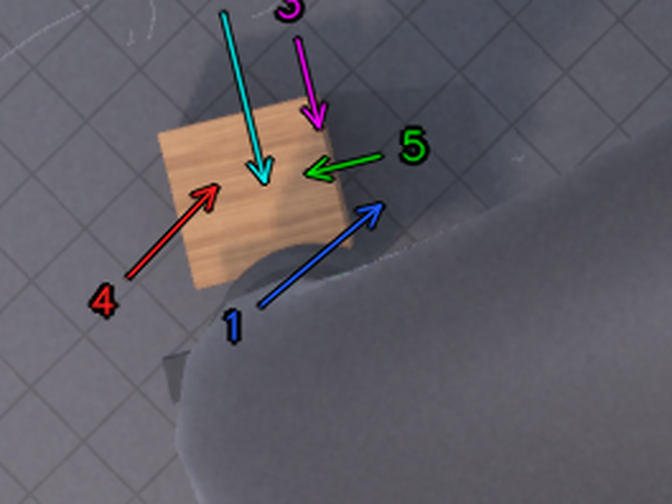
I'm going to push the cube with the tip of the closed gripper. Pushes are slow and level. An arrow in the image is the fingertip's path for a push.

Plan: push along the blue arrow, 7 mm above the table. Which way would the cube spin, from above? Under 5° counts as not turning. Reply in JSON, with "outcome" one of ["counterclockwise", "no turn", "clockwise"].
{"outcome": "counterclockwise"}
